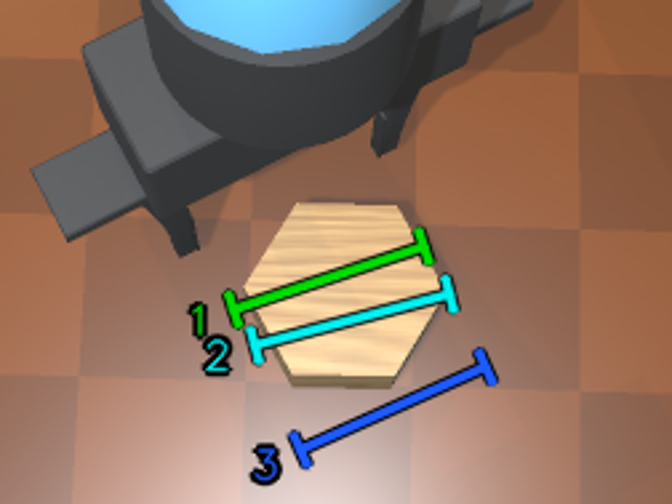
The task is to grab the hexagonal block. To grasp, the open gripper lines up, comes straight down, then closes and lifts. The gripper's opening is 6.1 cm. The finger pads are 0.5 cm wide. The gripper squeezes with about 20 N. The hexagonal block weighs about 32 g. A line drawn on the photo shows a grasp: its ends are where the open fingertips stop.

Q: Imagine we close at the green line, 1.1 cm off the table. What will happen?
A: It's held firmly, and lifts cleanly.
